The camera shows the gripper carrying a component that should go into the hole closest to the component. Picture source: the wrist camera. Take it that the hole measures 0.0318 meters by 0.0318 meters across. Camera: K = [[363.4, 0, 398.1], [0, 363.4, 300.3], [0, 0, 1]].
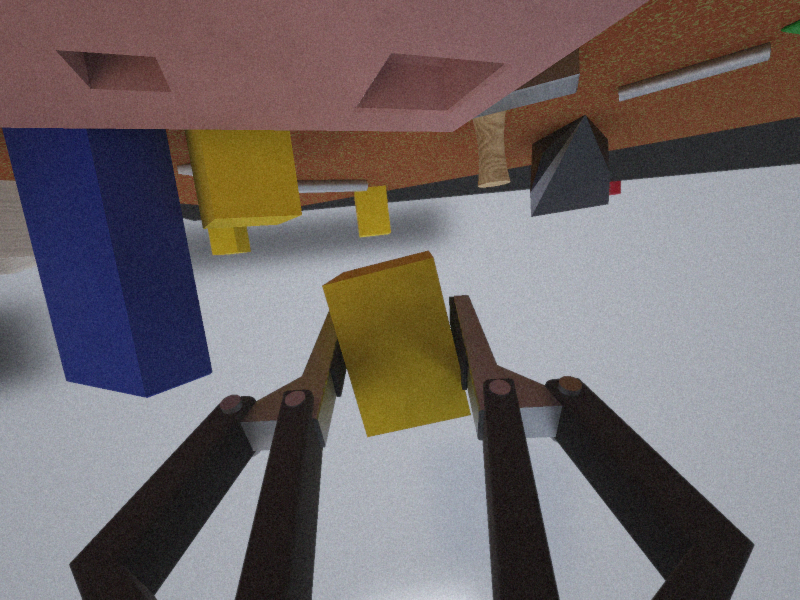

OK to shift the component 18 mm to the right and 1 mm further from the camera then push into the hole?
Not yet. Tilt the component's back end 8° to the left and 3° nearer to the camera, pivoting on its leading end. Turn it 25° clockwise, as seen from its back end. Then make that move, and slide it straight in.
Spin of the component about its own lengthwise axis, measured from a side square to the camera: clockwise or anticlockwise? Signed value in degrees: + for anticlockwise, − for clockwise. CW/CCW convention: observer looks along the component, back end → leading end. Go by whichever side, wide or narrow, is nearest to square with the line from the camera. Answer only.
6
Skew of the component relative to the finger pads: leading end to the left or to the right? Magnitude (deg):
Left, 10°
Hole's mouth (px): [425, 90]
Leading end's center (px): [381, 265]
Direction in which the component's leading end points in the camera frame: [-0.25, -0.95, -0.18]
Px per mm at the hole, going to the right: 3.6
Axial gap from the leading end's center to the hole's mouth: 48 mm
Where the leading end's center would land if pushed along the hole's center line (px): [361, 97]
